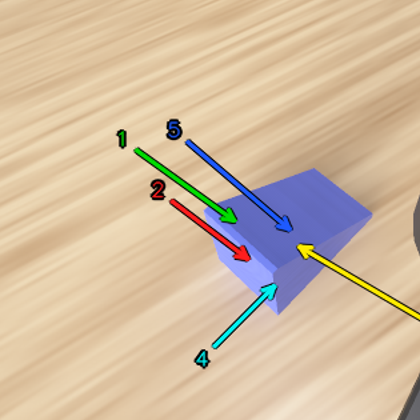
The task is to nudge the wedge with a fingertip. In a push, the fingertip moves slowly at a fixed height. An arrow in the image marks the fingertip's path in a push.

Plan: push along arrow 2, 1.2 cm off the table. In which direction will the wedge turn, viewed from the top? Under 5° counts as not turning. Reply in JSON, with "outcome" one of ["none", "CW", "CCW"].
{"outcome": "CCW"}
